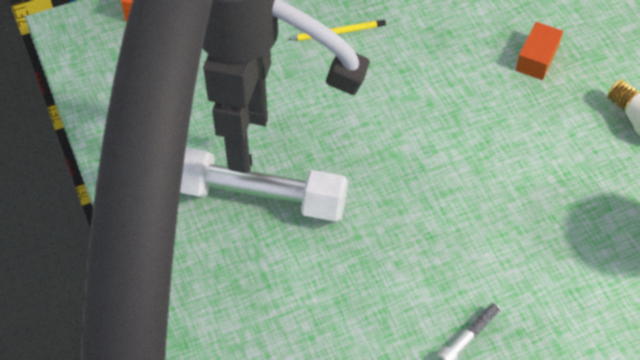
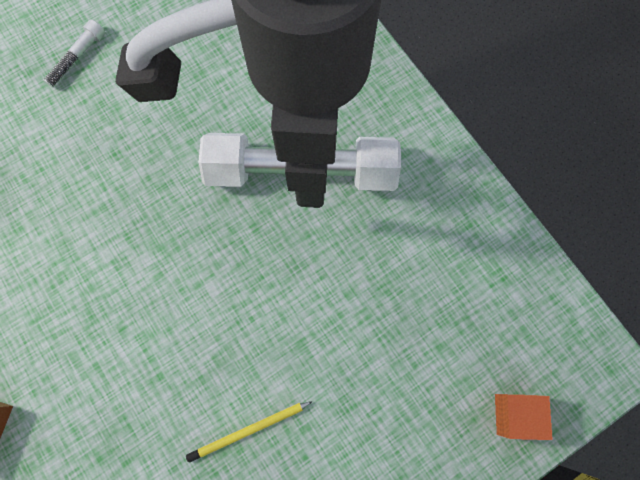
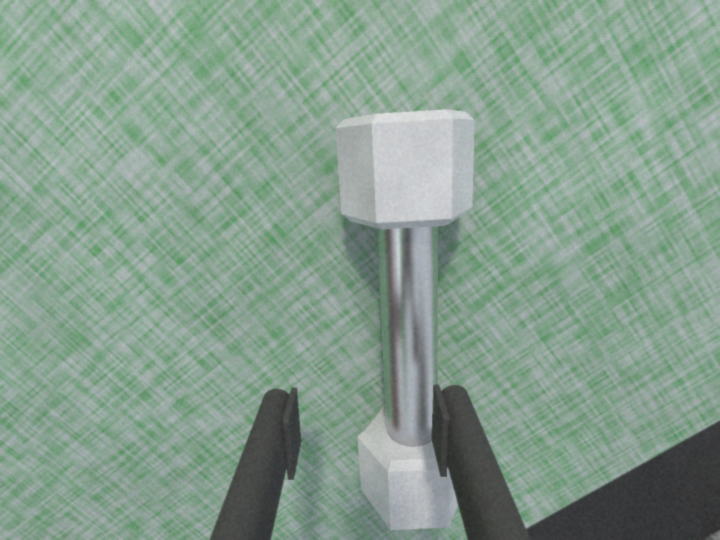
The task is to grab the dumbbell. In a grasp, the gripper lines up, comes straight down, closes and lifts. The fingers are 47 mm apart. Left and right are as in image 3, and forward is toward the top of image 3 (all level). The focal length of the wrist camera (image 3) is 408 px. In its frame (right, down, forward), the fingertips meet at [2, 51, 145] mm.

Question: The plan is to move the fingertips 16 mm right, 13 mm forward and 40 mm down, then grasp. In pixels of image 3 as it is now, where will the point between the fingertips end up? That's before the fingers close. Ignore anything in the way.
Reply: [400, 330]

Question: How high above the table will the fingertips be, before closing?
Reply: 20 mm

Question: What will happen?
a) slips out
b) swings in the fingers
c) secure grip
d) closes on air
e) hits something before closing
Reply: c

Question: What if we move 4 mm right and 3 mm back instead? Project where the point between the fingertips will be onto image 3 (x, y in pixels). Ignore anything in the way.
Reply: [376, 421]

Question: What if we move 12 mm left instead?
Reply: [331, 413]

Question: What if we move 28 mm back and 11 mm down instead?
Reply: [365, 455]
